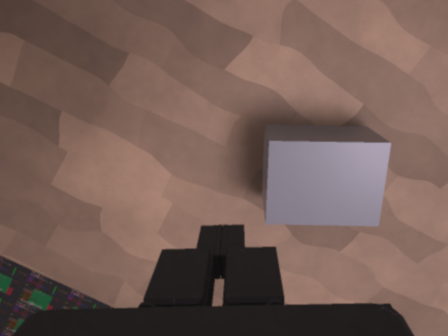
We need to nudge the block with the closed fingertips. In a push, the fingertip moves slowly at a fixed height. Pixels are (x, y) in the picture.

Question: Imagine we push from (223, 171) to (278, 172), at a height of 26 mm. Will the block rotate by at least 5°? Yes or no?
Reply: No

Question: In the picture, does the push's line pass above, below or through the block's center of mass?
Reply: Through it
